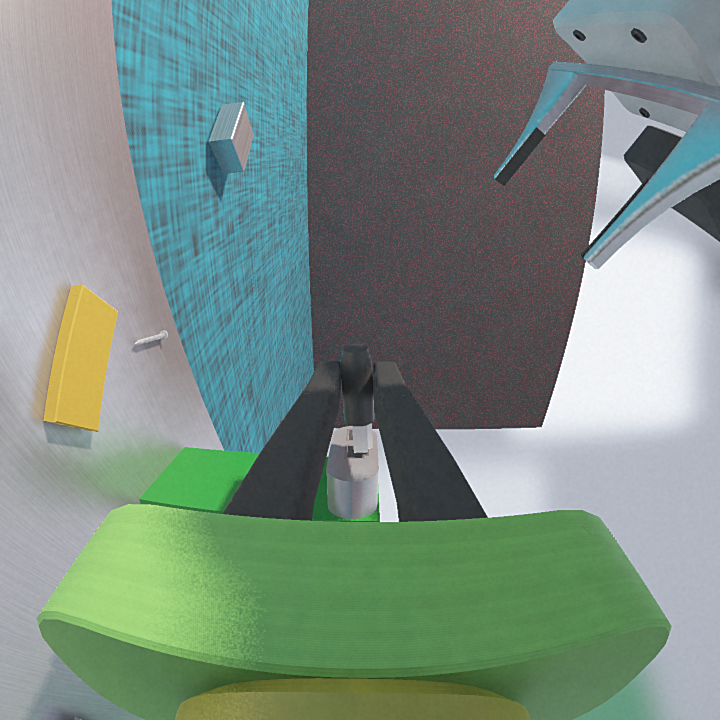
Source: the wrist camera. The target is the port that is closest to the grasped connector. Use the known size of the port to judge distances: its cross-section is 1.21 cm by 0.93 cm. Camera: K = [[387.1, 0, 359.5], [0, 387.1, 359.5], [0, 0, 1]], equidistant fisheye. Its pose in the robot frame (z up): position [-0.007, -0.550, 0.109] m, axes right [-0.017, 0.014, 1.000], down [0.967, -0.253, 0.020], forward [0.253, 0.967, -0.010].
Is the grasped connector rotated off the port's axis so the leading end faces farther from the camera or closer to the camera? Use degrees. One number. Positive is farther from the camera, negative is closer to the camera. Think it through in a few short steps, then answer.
If it were straight, the grasped connector would be seen about 63° from end-on
It's seen about 58° from end-on
Its tail end leans 63 - 58 = 5° closer to the camera, so its leading end points farther from the camera
Answer: +5
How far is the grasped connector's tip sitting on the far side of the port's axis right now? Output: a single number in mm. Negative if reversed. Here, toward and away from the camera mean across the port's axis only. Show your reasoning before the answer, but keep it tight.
Leading end at (361, 446), port at (354, 451)
Gap along the axis ≈ 3.2 mm
Pushed straight in, it lands at (360, 452)
Its miss has a component of 0.2 px closer to the camera
Scale that way ≈ 0.98 px/mm
Offset = 0.2 / 0.98 = 0.2 mm
Answer: -0.2
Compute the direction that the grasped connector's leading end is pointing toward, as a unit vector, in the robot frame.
[0.99, 0.08, 0.07]
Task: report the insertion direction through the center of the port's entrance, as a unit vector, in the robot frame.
[1.00, 0.00, 0.00]
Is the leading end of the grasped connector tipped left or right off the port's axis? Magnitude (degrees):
Right, 4 deg
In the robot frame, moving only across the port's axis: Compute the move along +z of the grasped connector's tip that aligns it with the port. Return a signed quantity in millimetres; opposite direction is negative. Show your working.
Move right ≈ -3.0 mm, along [0.00, 0.01, 1.00]
Move farther from the camera ≈ 0.2 mm, along [0.00, 1.00, -0.01]
z: -3.0 × 1.0 + 0.2 × -0.01 = -3.0 mm
Answer: -3.0
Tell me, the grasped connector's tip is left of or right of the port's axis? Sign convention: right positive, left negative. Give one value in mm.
+3.0
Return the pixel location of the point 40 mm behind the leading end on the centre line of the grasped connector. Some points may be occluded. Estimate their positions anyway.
(356, 367)
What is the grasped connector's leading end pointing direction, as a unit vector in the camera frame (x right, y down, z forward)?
[0.05, 0.94, 0.33]
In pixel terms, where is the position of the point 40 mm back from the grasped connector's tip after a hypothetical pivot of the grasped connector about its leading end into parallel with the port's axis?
(362, 364)
